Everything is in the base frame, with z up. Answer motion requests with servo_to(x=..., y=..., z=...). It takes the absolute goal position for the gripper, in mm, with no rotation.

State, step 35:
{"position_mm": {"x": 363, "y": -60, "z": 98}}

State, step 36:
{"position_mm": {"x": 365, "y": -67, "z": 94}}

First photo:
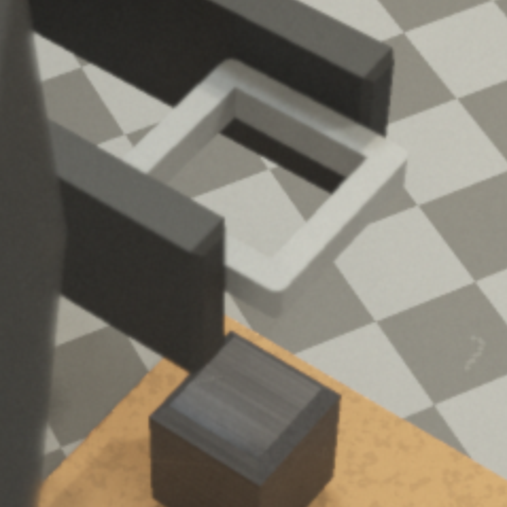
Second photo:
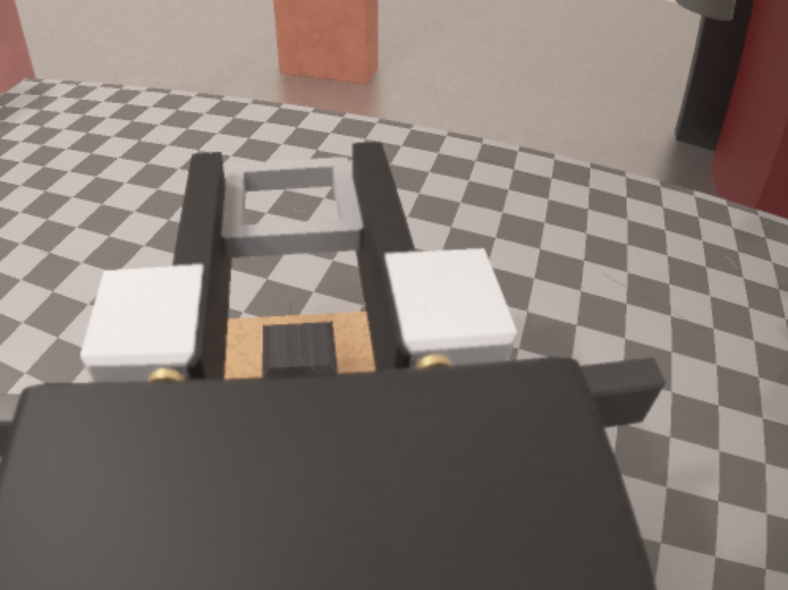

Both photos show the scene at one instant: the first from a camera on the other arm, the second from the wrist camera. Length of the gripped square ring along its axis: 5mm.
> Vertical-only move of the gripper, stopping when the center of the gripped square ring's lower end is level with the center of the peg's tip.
servo_to(x=365, y=-67, z=54)
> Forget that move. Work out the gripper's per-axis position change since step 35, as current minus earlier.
{"x": 2, "y": -7, "z": -4}
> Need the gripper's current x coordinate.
365 mm
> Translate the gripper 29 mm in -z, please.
servo_to(x=365, y=-67, z=65)
